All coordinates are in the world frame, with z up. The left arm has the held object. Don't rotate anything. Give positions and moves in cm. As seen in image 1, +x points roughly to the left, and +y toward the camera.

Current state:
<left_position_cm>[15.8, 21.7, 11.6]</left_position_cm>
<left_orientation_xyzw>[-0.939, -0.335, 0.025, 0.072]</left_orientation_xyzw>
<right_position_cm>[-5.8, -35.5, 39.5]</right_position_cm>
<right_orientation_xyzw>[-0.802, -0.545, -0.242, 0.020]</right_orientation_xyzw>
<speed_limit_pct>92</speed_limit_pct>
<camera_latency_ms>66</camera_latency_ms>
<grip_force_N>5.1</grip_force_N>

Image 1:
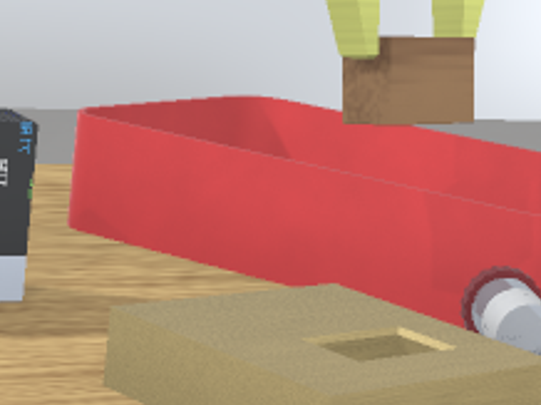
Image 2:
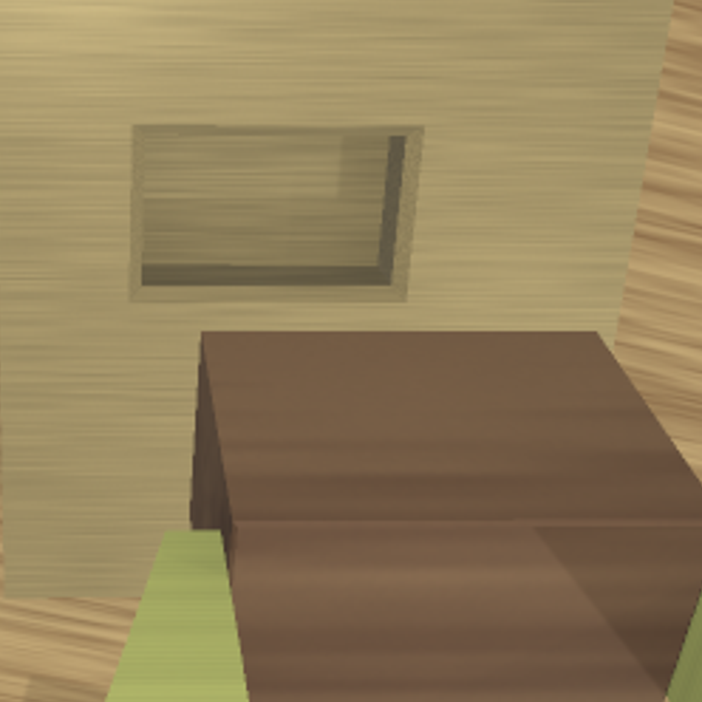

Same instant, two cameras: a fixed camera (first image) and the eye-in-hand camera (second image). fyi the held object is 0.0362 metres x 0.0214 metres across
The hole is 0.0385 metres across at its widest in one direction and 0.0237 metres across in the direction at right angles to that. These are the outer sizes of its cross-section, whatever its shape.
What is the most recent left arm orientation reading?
[-0.939, -0.335, 0.025, 0.072]
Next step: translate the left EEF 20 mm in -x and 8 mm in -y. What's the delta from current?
[-2.0, -0.8, 0.0]
